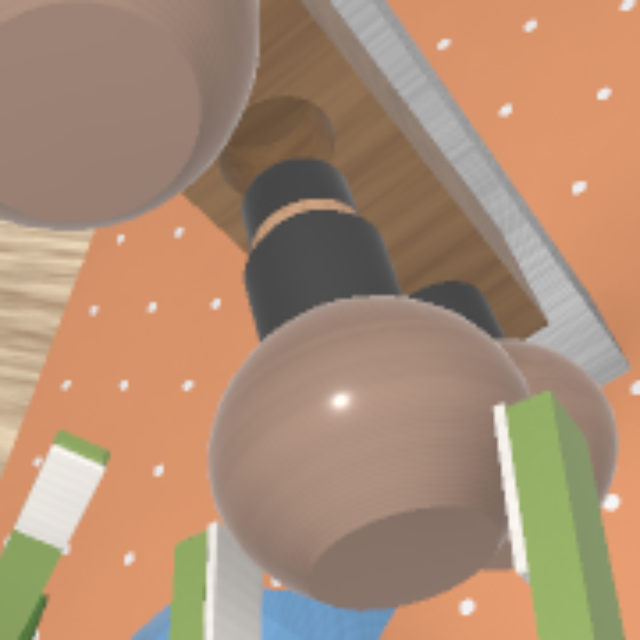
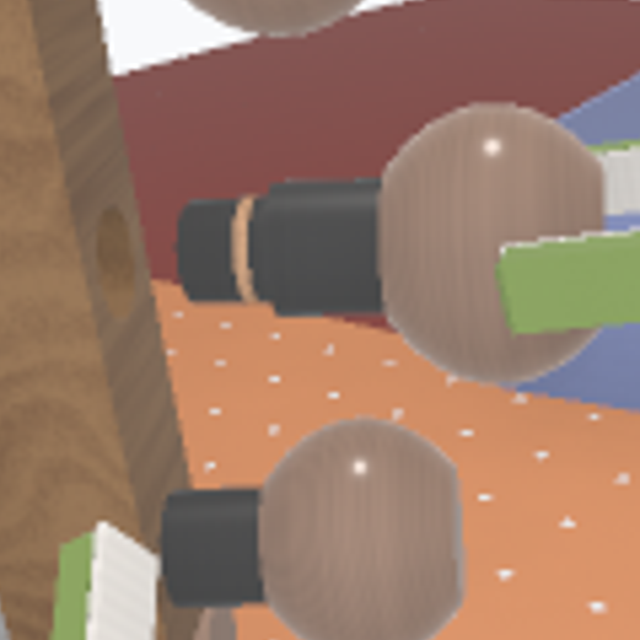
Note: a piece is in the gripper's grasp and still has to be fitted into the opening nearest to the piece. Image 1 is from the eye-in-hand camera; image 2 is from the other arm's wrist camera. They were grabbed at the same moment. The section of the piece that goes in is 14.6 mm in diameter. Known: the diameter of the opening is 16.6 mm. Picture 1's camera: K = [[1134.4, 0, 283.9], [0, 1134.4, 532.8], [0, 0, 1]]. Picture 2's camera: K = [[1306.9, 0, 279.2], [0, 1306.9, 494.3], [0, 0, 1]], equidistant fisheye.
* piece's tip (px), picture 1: (294, 199)
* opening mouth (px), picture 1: (277, 150)
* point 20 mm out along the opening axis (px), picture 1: (312, 245)
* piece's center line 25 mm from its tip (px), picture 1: (337, 342)
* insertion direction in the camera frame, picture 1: [-0.23, -0.80, 0.56]
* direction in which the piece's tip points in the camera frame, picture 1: [-0.21, -0.84, 0.51]
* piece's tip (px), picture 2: (191, 252)
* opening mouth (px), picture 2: (116, 262)
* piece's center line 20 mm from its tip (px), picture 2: (333, 247)
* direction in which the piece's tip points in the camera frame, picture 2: [-0.97, -0.01, 0.23]
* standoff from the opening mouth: 11.0 mm
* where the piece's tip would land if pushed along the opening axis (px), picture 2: (116, 260)
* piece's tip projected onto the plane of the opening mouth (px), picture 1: (275, 149)
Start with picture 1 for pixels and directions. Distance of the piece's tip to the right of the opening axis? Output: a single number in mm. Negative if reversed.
-0.1
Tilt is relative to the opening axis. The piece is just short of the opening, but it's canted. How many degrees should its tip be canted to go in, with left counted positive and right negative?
+2.6°
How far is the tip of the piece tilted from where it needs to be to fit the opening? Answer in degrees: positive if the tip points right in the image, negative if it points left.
+2.6°
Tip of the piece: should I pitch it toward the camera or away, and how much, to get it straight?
Away, 3.3°
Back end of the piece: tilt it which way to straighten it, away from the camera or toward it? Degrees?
Toward the camera, 3.3°
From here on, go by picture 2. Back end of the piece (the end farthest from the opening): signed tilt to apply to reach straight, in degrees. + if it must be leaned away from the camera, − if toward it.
2.6°
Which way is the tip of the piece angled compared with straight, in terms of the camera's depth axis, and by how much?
Away from the camera, 2.6°
